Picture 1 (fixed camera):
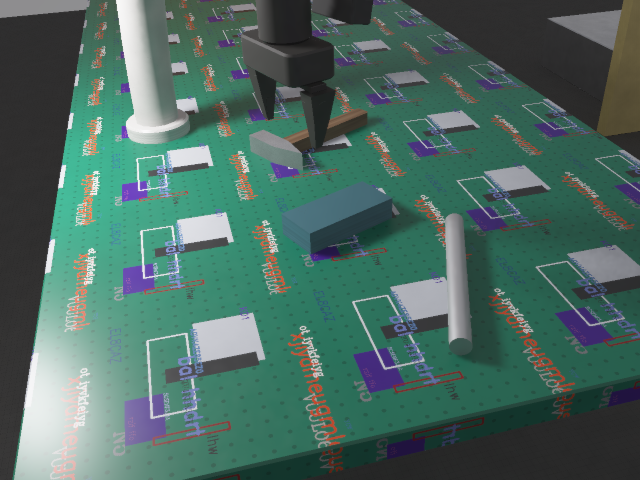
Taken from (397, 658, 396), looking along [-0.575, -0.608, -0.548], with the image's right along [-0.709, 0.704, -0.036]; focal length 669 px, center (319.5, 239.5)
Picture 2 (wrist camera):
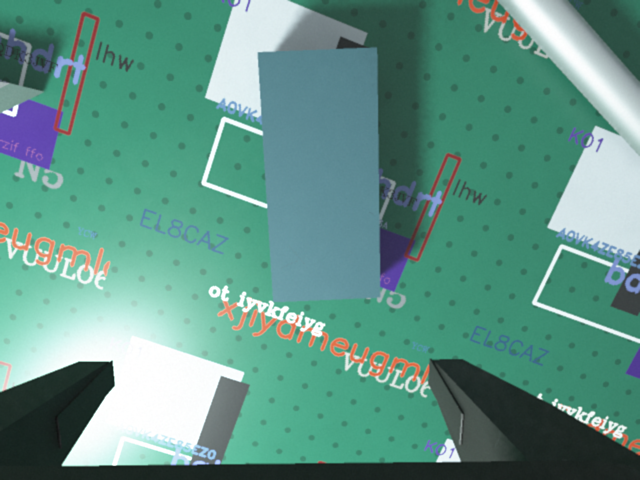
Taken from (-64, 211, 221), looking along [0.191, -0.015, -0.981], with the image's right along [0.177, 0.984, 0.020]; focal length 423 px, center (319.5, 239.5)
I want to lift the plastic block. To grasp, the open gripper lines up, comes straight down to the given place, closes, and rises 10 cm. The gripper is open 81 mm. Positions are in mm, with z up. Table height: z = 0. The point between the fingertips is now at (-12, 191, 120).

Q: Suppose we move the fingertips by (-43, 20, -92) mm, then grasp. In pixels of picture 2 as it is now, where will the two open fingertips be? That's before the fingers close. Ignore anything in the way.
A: (225, 175) and (404, 176)

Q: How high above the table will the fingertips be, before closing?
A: 29 mm

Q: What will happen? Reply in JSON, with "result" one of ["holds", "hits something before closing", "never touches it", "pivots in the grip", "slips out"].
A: {"result": "never touches it"}

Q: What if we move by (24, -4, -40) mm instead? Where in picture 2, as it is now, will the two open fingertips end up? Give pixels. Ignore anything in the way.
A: (170, 379) and (395, 378)

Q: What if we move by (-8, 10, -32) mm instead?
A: (182, 296) and (429, 296)

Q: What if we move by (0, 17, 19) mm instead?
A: (149, 404) and (528, 401)

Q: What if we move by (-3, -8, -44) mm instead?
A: (147, 308) and (373, 307)
